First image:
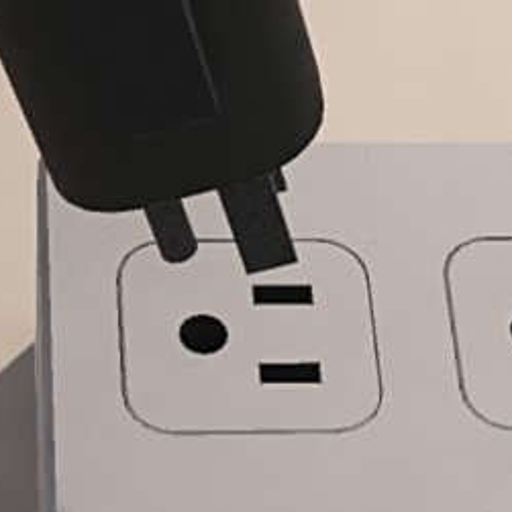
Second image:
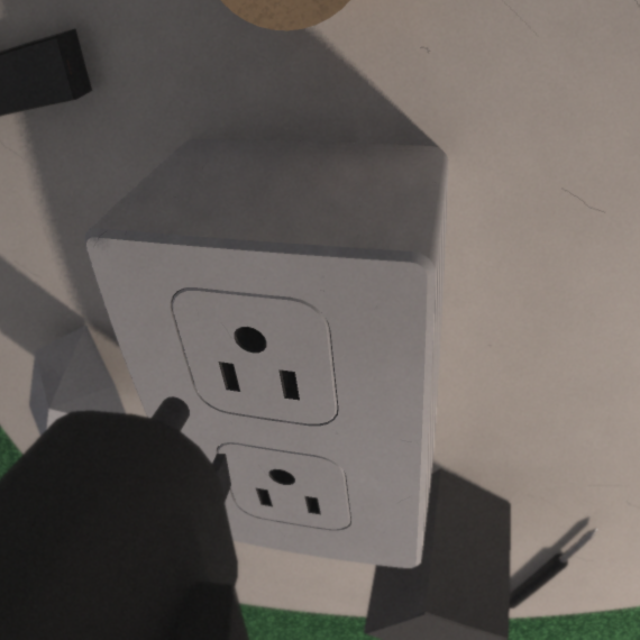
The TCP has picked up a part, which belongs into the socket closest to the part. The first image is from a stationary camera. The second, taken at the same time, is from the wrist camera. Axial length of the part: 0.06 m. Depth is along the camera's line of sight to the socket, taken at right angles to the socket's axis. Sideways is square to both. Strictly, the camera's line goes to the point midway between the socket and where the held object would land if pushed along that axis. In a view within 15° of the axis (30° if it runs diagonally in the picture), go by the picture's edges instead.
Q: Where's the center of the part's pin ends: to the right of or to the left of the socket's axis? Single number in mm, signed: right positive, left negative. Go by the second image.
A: -6
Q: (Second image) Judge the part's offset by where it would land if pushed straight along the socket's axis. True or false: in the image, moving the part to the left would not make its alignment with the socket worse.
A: False
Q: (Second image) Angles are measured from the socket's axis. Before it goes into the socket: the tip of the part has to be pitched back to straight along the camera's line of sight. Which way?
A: Toward the lens
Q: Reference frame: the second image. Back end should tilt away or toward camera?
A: away
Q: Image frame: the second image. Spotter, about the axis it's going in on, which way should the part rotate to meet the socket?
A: Clockwise
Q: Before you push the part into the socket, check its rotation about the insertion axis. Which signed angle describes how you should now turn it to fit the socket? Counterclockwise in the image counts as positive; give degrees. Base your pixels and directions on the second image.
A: -2°
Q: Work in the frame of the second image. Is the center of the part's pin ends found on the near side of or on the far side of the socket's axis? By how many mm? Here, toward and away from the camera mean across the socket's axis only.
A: 3 mm to the near side
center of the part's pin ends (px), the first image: (226, 240)
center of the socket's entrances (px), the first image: (247, 333)
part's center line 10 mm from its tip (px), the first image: (205, 182)
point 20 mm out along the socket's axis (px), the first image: (261, 240)
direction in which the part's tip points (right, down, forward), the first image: [0.29, 0.61, 0.74]
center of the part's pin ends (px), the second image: (182, 439)
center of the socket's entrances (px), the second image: (255, 362)
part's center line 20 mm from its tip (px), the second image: (139, 516)
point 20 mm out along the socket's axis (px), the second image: (219, 441)
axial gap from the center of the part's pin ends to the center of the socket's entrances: 25 mm
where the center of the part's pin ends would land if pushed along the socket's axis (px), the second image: (233, 341)
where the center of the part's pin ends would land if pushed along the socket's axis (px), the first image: (211, 357)
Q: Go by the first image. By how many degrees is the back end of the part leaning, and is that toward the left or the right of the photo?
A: 20°, toward the left.
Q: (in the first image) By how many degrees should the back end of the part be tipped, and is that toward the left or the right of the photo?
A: 20°, toward the right.
